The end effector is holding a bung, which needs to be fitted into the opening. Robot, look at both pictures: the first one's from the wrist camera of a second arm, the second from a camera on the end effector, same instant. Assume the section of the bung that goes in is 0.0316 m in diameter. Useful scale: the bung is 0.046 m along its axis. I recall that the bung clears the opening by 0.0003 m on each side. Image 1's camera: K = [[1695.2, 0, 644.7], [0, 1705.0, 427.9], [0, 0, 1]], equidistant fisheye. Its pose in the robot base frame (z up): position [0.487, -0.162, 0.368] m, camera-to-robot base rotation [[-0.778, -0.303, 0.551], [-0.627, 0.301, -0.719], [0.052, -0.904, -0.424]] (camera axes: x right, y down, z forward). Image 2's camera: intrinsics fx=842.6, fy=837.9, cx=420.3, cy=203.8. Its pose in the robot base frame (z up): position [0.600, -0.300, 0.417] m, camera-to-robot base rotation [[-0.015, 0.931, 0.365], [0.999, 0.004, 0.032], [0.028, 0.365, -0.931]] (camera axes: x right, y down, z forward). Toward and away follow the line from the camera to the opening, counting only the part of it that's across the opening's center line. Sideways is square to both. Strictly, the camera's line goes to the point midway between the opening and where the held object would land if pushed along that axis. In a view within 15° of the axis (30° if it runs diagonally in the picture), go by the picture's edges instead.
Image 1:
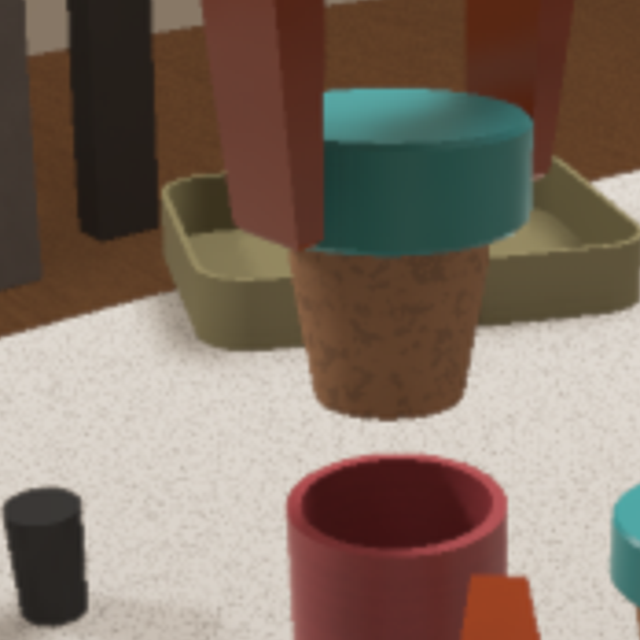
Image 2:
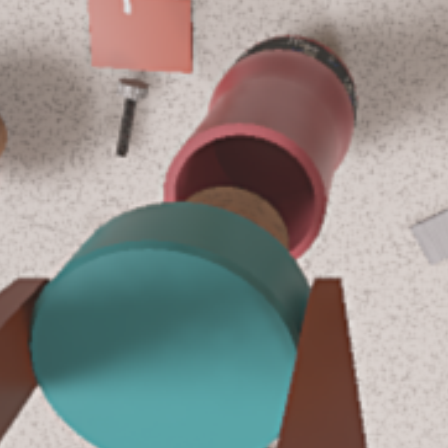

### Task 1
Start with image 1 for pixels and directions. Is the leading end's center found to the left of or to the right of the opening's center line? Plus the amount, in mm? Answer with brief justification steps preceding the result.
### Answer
Leading end at [389, 392], opening at [396, 501]
Gap along the axis ≈ 19.3 mm
Pushed straight in, it lands at [391, 498]
Its miss has a component of 5.5 px to the left
Scale that way ≈ 5.97 px/mm
Offset = 5.5 / 5.97 = 0.9 mm
So: left, 0.9 mm
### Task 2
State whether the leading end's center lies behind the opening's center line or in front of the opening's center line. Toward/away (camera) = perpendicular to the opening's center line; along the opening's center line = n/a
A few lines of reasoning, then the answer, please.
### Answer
Image 1: leading end at [389, 392], opening at [396, 501]
Image 2: leading end at [229, 241], opening at [245, 201]
Let g be the gap along the axis, d the offset away from image 1's camera, and s the offset to the right in image 1
s ≈ -0.9 mm
In image 1 it looks 17.6 mm out along the axis: 0.89 g + 0.46 d = 17.6
In image 2 it looks 8.9 mm out along the axis: 0.4 g + 0.88 d - 0.27 s = 8.9
Solving: g = 19.2 mm, d = 1.1 mm
So: behind
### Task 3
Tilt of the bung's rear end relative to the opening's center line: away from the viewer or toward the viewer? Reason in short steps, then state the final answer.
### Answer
If it were straight, the bung would be seen about 66° from end-on
It's seen about 69° from end-on
Its rear end leans 69 - 66 = 3° away from the viewer, so its leading end points toward the viewer
So: away
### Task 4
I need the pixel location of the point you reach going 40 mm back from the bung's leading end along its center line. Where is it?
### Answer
[389, 150]
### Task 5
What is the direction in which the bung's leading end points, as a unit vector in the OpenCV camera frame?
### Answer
[-0.05, 0.93, 0.37]
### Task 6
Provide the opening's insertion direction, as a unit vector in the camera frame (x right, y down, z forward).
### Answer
[-0.05, 0.90, 0.42]
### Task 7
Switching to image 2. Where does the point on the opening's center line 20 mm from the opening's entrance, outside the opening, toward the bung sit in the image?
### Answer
[229, 236]
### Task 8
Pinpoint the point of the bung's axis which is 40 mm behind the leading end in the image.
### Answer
[176, 347]
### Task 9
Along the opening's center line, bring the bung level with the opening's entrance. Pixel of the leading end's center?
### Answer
[245, 207]
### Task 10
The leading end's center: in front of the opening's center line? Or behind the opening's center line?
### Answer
behind
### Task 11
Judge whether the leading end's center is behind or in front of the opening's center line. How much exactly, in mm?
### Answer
behind, 1.3 mm
